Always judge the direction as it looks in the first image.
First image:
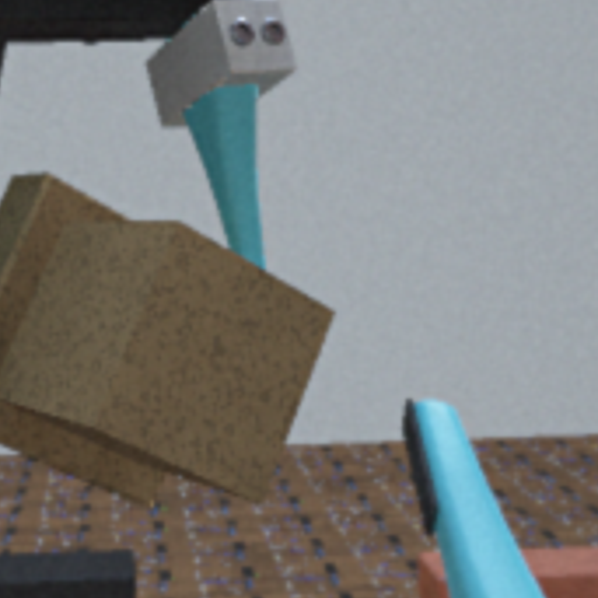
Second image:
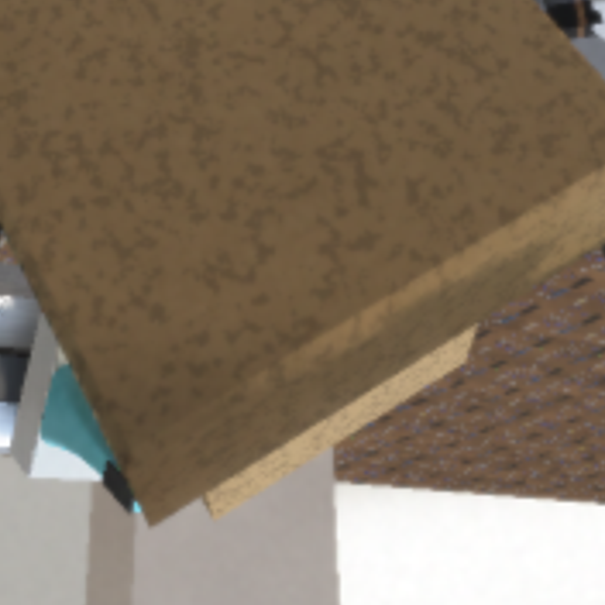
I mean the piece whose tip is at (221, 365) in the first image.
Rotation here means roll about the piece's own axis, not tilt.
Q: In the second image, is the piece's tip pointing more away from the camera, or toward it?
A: Away
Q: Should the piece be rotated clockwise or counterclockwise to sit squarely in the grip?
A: Counterclockwise
